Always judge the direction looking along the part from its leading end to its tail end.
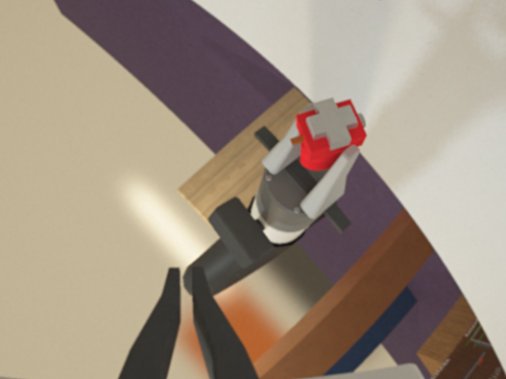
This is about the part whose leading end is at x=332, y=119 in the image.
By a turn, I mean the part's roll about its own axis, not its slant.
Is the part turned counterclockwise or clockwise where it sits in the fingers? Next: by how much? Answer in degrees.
23° clockwise
